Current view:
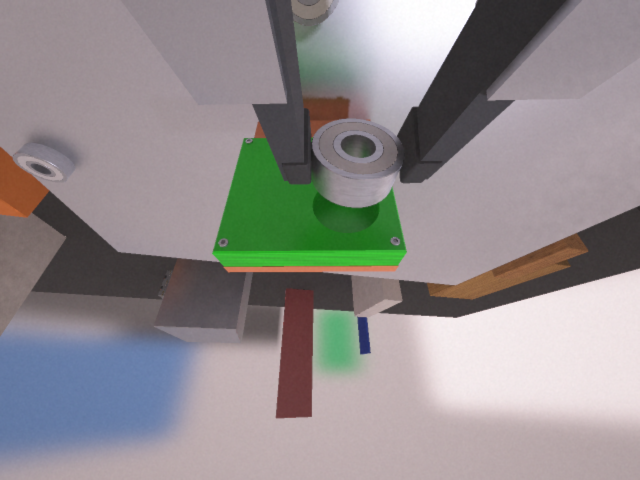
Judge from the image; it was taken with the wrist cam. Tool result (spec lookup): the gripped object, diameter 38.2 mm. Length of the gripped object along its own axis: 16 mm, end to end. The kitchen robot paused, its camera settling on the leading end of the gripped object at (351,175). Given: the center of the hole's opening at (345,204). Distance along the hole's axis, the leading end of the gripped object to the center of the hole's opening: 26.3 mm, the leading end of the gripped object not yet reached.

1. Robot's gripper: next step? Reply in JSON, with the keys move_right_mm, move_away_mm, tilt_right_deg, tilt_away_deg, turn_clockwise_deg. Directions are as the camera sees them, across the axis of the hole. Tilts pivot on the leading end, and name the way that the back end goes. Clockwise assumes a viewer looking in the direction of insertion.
{"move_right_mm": -0.8, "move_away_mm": 3.9, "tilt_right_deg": -4, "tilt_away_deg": -1, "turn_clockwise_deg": 0}
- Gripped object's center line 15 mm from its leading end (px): (357,147)
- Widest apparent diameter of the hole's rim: 67 px
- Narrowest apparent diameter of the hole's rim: 52 px
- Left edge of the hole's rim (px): (313,200)
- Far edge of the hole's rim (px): (349,180)
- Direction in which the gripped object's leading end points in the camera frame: [-0.05, 0.51, 0.86]
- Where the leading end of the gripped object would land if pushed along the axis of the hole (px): (346,210)
